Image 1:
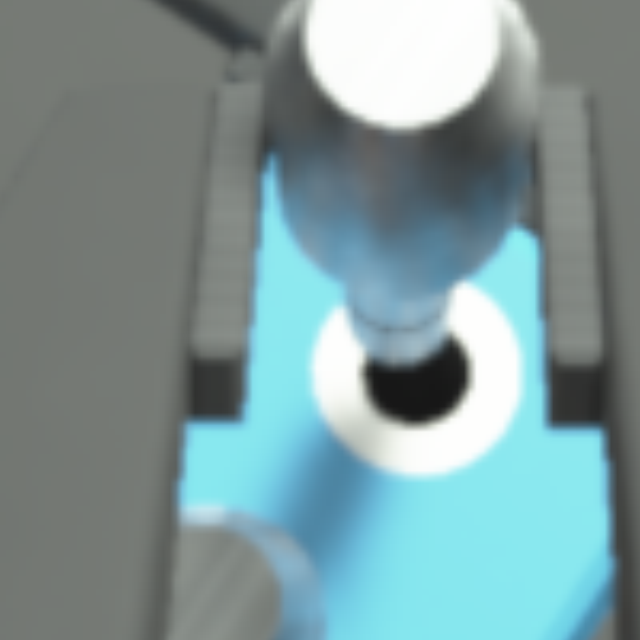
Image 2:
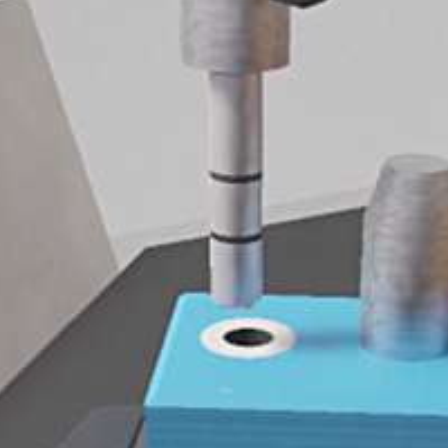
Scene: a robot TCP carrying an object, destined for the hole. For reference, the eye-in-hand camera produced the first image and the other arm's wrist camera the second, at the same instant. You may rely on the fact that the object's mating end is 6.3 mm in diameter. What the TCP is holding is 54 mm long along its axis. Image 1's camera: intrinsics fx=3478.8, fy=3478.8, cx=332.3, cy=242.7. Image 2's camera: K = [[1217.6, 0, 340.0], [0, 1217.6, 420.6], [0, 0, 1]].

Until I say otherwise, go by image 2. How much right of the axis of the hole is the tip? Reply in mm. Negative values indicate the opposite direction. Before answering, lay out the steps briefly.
Tip at (236, 303), hole at (248, 337)
Gap along the axis ≈ 5.6 mm
Pushed straight in, it lands at (237, 344)
Its miss has a component of 11.4 px left
Scale that way ≈ 7.75 px/mm
Offset = 11.4 / 7.75 = 1.5 mm
=> -1.5
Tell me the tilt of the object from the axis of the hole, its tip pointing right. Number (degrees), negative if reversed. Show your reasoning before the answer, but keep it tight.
Tip at (236, 303)
30 mm back along its center line: (235, 61)
If it were straight, that would be at (234, 61)
The difference has a component of 0.9 px right
At about 8.72 px/mm, that's 0.9 / 8.72 = 0.1 mm
Its rear end leans asin(0.1 / 30) = 0° that way
=> 0
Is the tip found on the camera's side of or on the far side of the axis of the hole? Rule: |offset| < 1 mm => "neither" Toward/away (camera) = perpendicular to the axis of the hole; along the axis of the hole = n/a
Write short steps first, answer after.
Image 2: tip at (236, 303), hole at (248, 337)
Image 1: tip at (397, 313), hole at (417, 372)
Let g be the gap along the axis, d the offset away from image 2's camera, and s the offset to the right in image 2
s ≈ -1.5 mm
In image 2 it looks 4.3 mm out along the axis: 0.91 g + 0.4 d = 4.3
In image 1 it looks -1.3 mm across the axis (right is positive): 0.9 d - 0.44 s = -1.3
Solving: g = 5.7 mm, d = -2.2 mm
=> camera's side
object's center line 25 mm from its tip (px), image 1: (399, 203)
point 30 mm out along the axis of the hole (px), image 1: (422, 249)
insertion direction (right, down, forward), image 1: [0.01, 0.25, 0.97]
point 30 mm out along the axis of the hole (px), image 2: (247, 106)
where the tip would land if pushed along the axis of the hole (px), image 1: (397, 334)
